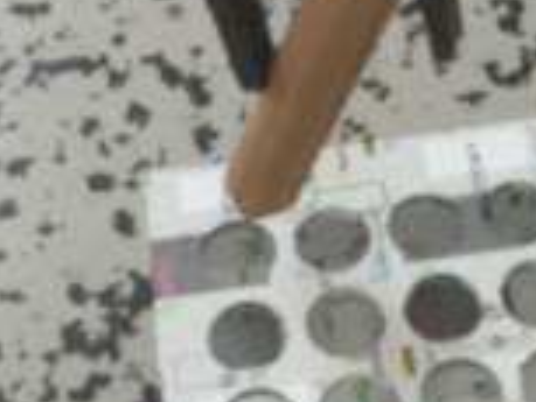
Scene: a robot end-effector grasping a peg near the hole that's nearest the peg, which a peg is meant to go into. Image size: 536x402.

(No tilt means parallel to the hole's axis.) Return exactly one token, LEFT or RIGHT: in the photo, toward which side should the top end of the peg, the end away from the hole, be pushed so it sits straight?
LEFT
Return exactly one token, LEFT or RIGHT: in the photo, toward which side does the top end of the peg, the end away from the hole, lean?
RIGHT
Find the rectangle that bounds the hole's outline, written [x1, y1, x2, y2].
[198, 219, 277, 286]
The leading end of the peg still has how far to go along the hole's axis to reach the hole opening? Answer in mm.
12.0 mm
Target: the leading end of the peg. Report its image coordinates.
(250, 207)
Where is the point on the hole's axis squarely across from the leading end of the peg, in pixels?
(231, 220)
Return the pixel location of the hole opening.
(237, 252)
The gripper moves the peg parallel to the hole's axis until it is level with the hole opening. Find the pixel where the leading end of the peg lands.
(256, 240)
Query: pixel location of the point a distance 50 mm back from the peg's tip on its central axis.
(324, 50)
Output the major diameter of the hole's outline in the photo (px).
79 px
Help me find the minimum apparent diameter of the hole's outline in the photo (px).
66 px
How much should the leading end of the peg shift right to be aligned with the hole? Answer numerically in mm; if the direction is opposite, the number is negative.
-4.1
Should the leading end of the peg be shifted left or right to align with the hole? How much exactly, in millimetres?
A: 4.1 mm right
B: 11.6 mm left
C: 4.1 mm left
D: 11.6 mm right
C
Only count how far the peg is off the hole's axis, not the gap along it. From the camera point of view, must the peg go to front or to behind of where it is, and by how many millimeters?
To front, 2.1 mm
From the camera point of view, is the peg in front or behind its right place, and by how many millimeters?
Behind, 2.1 mm
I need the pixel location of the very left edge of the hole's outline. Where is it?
(199, 260)
